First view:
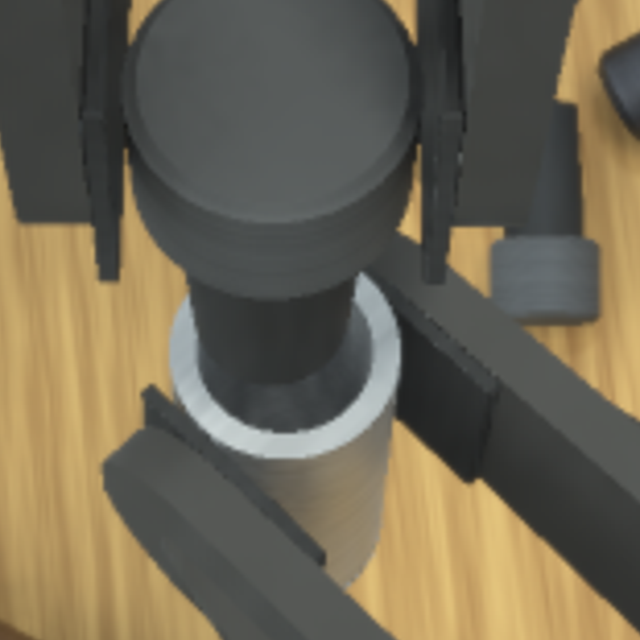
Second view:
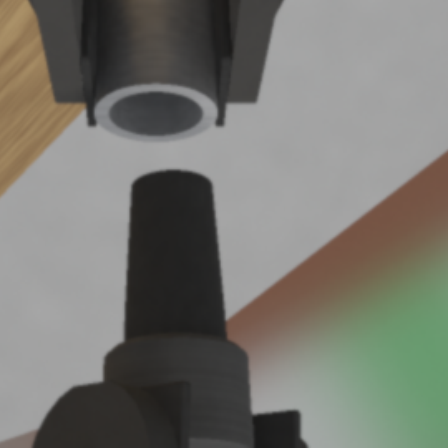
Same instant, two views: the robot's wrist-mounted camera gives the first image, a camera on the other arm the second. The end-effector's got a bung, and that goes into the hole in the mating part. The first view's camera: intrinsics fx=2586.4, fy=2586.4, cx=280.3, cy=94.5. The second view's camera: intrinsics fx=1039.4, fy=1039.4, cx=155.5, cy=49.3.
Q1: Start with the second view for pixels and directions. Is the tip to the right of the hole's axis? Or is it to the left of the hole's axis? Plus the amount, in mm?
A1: right, 2.4 mm
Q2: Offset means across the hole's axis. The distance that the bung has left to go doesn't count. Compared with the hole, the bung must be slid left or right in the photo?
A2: Left
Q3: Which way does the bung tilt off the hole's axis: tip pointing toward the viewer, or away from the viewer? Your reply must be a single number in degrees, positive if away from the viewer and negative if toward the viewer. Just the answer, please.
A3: 1
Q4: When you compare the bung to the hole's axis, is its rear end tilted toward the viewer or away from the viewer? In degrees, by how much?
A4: toward, 1 deg
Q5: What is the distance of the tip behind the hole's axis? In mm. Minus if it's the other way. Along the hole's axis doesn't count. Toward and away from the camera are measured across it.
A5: -0.8
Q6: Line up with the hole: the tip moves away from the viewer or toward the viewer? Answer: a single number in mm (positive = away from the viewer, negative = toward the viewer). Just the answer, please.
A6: 0.8
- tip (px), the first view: (271, 312)
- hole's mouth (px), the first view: (284, 349)
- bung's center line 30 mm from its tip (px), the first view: (272, 144)
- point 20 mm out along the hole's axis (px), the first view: (286, 248)
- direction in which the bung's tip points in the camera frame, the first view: [-0.01, 0.46, 0.89]
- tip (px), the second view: (171, 187)
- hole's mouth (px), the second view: (155, 114)
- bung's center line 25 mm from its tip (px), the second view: (175, 350)
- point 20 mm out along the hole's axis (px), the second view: (155, 232)
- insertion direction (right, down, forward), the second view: [0.00, -0.85, 0.52]
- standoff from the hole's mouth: 13.0 mm
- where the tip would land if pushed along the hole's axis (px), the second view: (171, 112)
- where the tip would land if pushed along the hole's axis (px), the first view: (271, 374)
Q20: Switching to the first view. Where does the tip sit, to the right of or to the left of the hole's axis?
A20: left
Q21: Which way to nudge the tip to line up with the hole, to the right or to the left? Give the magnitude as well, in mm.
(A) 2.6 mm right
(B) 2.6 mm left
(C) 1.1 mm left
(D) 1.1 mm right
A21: D
